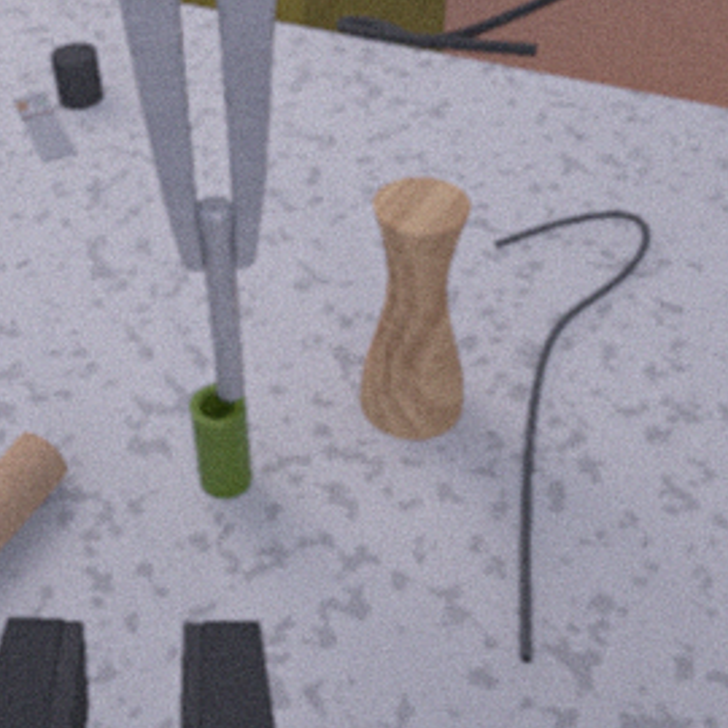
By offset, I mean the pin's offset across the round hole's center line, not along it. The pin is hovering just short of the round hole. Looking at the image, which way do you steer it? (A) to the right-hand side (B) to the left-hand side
B
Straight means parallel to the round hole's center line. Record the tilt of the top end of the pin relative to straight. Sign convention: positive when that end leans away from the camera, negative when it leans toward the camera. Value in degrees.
-10°
